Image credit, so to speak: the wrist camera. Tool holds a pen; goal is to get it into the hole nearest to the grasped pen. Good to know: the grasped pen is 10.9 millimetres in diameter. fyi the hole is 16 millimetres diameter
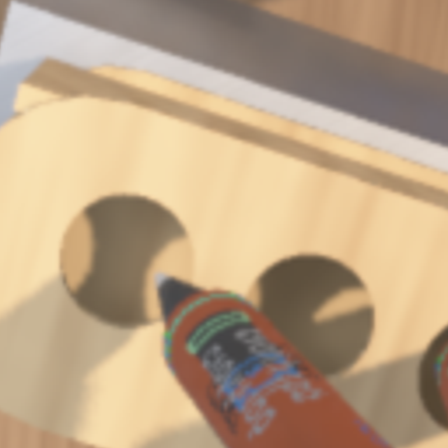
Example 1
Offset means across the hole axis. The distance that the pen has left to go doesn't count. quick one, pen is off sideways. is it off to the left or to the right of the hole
to the right

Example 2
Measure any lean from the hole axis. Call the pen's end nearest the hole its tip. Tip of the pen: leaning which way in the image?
Left

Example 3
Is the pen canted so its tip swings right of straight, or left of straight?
Left

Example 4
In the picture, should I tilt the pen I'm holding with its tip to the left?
No

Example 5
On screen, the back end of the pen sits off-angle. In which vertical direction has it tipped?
Down
